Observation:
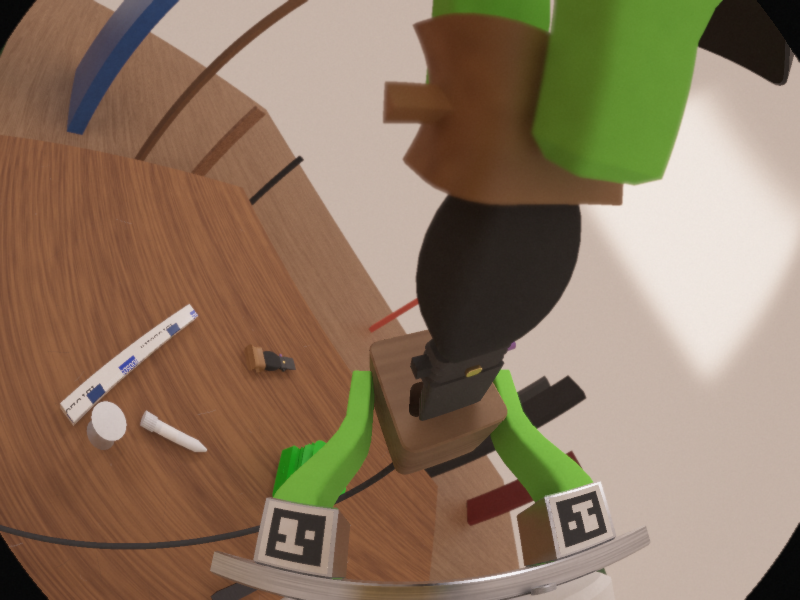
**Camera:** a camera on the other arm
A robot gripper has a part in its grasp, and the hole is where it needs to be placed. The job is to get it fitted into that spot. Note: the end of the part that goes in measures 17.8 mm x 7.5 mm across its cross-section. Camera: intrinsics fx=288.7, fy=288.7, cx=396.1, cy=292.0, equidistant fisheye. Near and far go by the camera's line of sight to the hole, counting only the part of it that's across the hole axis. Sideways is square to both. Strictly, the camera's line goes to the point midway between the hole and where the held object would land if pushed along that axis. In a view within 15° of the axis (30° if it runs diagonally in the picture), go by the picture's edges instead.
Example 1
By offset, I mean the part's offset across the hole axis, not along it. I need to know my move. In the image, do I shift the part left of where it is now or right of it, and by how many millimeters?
Left of it, 2.3 mm

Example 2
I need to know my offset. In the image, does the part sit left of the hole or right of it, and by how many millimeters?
Right of it, 2.3 mm

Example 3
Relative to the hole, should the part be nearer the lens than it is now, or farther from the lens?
Farther

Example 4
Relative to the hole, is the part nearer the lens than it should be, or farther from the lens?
Nearer

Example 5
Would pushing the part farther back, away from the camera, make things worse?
No
